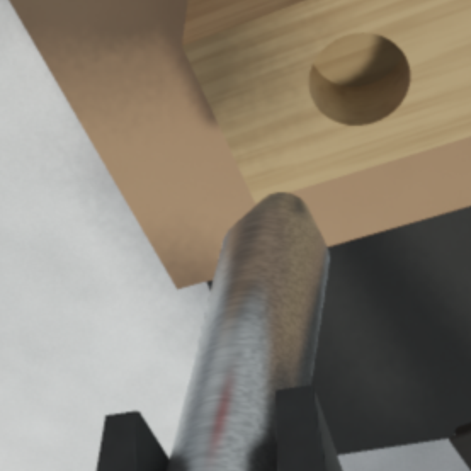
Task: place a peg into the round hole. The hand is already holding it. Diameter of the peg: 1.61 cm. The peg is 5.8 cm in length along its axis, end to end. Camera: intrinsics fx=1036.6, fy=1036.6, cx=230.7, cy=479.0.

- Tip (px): x=283, y=214
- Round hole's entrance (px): x=359, y=81
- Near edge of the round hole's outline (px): x=359, y=32
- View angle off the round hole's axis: 31°
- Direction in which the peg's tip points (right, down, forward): [0.16, -0.79, 0.59]
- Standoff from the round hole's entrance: 29.0 mm
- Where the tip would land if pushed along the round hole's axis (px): x=285, y=106

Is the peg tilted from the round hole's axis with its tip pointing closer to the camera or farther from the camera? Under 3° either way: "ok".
ok

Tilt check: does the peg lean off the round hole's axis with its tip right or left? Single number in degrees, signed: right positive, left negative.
7

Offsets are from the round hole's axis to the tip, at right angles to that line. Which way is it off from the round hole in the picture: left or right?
Left

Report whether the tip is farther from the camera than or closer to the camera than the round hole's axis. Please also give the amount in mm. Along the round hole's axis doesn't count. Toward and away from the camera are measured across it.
Farther, 3.9 mm

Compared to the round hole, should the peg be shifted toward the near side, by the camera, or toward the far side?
Toward the near side, 3.9 mm.
